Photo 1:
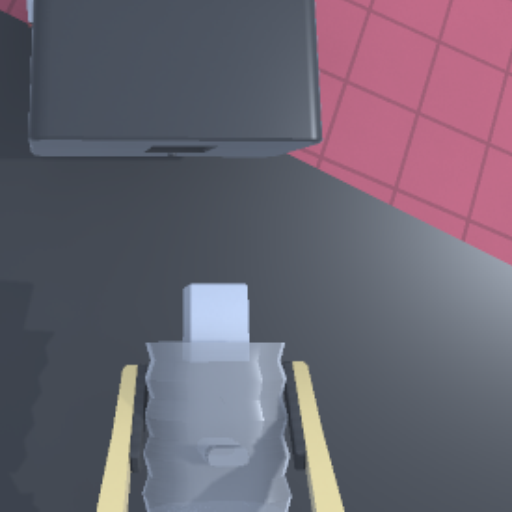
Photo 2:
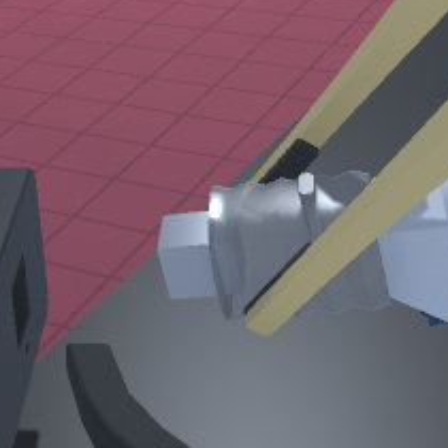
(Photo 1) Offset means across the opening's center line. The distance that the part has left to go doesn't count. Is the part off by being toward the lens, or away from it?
Toward the lens, 5 mm.
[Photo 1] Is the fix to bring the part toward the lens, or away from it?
Away from the lens, 5 mm.
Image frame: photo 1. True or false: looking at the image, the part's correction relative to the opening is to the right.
False
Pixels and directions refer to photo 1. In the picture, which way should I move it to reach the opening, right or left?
left
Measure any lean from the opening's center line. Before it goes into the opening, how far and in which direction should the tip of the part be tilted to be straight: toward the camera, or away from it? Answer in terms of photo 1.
9° toward the camera
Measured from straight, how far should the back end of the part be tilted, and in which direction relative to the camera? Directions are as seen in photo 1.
9°, away from the camera
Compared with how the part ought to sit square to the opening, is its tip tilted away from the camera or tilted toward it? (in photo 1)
Away from the camera
